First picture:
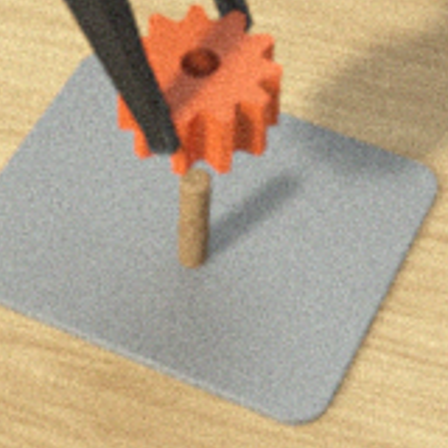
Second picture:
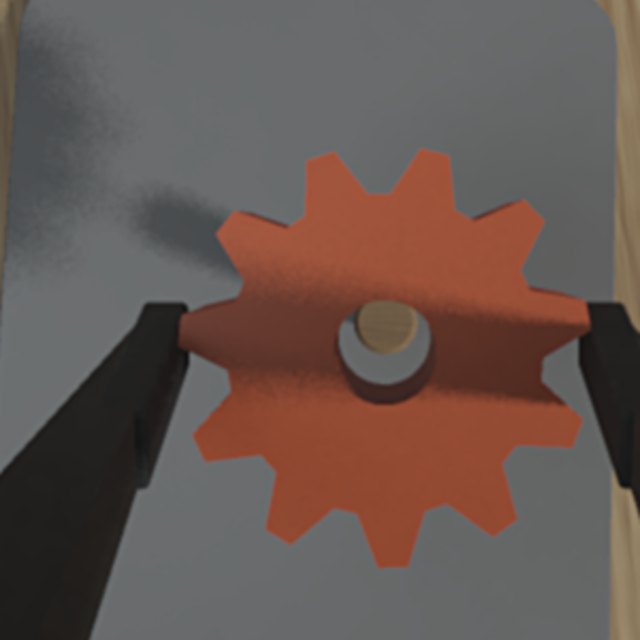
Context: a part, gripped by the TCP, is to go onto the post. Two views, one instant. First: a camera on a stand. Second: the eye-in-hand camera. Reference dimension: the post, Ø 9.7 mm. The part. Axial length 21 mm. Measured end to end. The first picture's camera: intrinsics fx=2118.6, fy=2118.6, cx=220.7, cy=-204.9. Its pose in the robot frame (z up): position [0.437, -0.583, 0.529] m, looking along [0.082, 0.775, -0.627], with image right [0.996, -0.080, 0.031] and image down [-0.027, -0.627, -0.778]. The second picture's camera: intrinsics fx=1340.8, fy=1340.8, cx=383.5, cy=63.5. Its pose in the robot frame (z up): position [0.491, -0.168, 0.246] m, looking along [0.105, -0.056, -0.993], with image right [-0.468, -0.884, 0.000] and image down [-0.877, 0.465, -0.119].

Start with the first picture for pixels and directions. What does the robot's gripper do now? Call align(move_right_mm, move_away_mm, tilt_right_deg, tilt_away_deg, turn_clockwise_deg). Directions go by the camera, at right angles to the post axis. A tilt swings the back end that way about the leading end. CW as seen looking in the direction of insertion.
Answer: align(-0.1, -0.2, 0, 0, 0)
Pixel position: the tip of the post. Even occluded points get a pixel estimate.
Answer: (195, 178)
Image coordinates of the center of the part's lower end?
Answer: (198, 114)
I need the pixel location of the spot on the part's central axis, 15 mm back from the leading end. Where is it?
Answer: (199, 78)
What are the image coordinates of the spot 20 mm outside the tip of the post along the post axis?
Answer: (197, 132)
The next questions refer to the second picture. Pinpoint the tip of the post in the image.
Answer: (385, 322)
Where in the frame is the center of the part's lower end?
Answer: (384, 337)
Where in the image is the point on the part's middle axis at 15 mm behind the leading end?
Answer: (384, 347)
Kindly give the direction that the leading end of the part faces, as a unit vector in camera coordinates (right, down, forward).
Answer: [0.00, 0.12, 0.99]
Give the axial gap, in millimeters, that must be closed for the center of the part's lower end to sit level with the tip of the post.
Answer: 27.8 mm
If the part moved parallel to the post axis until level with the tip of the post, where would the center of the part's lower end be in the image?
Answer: (384, 322)
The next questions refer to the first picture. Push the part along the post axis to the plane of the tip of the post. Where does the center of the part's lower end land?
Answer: (195, 177)
